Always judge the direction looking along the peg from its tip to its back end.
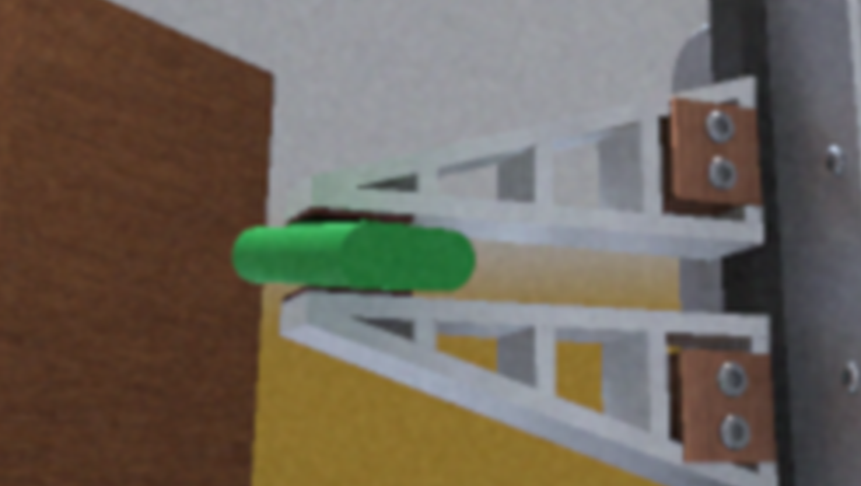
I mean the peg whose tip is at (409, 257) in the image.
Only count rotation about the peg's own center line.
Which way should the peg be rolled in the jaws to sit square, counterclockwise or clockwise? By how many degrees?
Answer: 0 deg
